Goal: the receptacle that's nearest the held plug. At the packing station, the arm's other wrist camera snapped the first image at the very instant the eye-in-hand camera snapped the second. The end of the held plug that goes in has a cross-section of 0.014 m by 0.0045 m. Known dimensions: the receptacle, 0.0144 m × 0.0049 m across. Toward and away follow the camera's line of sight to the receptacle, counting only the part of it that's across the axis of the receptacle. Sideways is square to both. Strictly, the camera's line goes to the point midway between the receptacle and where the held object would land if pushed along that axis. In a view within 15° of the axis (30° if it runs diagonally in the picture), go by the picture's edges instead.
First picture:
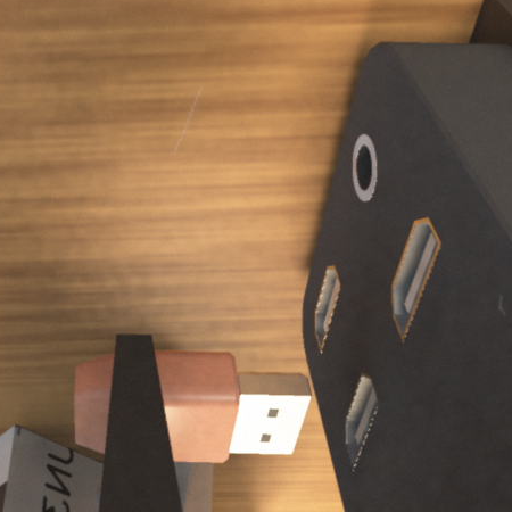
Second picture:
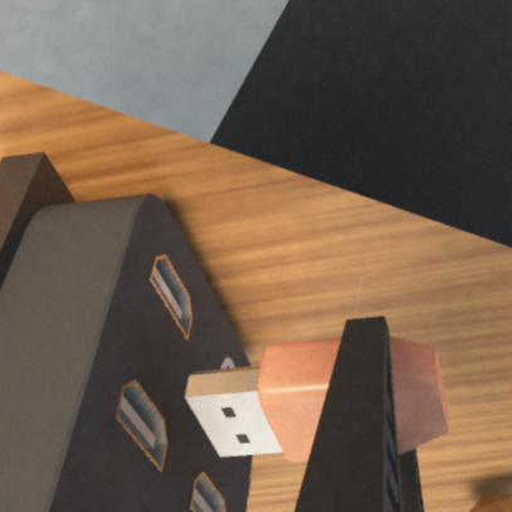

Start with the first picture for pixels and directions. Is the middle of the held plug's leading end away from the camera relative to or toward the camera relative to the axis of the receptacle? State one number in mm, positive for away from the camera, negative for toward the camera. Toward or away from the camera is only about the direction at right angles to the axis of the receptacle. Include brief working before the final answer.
The first picture: tip at [299, 409], receptacle at [359, 416]
The second picture: tip at [205, 410], receptacle at [144, 422]
Let g be the gap along the axis, d the offset away from the first picture's camera, and s the offset downward in the first picture
s ≈ -0.6 mm
In the first picture it looks 7.4 mm out along the axis: 0.95 g + 0.31 d = 7.4
In the second picture it looks -0.8 mm across the axis (down is positive): -0.86 d + 0.52 s = -0.8
Solving: g = 7.6 mm, d = 0.6 mm
Answer: 0.6
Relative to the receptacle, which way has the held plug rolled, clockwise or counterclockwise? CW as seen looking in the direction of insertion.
clockwise
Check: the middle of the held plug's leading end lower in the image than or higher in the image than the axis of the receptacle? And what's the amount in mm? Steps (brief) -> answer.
Tip at [299, 409], receptacle at [359, 416]
Gap along the axis ≈ 7.6 mm
Pushed straight in, it lands at [357, 411]
Its miss has a component of 5.4 px up in the image
Scale that way ≈ 8.49 px/mm
Offset = 5.4 / 8.49 = 0.6 mm
Answer: higher, 0.6 mm
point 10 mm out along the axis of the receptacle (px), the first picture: [282, 414]
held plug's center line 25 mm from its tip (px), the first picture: [107, 405]
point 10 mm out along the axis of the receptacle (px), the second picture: [223, 415]
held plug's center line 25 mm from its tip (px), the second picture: [407, 393]
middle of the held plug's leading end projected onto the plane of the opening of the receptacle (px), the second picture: [145, 415]
